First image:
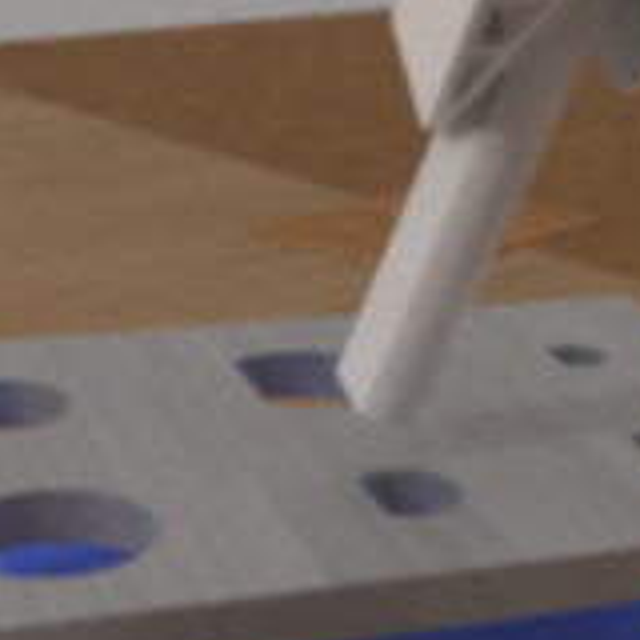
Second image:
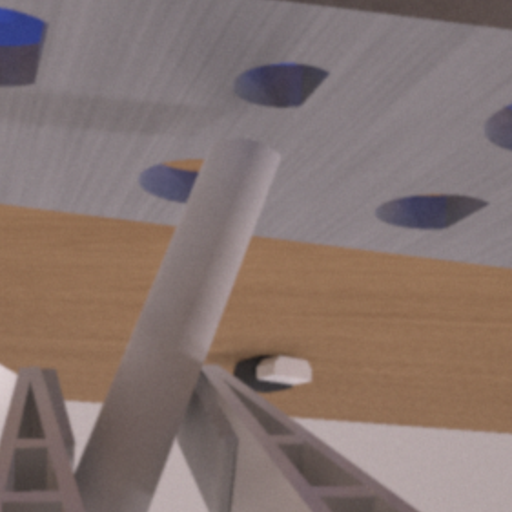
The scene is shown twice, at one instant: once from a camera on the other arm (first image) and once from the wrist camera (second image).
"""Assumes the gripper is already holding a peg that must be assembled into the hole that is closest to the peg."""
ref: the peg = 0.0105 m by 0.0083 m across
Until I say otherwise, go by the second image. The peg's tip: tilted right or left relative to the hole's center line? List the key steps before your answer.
Tip at [247, 162]
30 mm back along its center line: [170, 359]
If it were straight, that would be at [235, 392]
The difference has a component of 63.1 px left
At about 8.57 px/mm, that's 63.1 / 8.57 = 7.4 mm
Its back end leans asin(7.4 / 30) = 14° that way, so its tip points right
Answer: Right
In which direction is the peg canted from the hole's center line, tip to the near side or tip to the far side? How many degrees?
Far side, 16 degrees
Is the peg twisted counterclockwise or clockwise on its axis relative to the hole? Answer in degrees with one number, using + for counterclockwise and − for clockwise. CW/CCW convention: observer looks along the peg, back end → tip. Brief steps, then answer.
Across its tip, its midline runs from [218, 150] to [277, 175]
Matched to the hole, that would run from [218, 150] to [277, 175]
So it's rolled about 0°
Answer: 0
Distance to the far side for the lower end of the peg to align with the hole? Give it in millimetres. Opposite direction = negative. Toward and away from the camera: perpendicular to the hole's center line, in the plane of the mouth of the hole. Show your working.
The second image: tip at [247, 162], hole at [284, 86]
The first image: tip at [372, 401], hole at [405, 492]
Let g be the gap along the axis, d the offset away from the second image's camera, and s the offset to the right in the second image
s ≈ -3.9 mm
In the second image it looks 9.7 mm out along the axis: 0.9 g + 0.43 d + 0.01 s = 9.7
In the first image it looks -3.8 mm across the axis (right is positive): -0.61 d - 0.79 s = -3.8
Solving: g = 5.4 mm, d = 11.3 mm
Answer: -11.3
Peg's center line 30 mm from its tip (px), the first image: [491, 128]
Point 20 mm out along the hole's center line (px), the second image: [276, 247]
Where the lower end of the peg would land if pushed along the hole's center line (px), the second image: [249, 124]
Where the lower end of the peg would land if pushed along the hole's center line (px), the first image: [371, 450]
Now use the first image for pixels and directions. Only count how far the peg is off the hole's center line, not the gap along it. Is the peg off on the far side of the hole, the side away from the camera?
Yes
